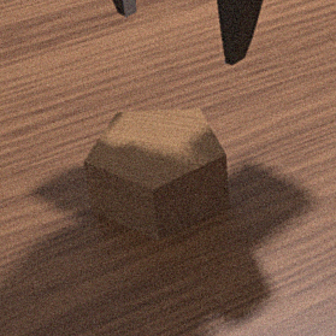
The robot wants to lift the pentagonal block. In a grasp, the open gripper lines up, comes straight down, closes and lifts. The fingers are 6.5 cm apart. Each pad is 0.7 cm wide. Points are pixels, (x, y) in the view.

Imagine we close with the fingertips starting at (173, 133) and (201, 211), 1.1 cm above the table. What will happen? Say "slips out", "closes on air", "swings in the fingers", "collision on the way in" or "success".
success
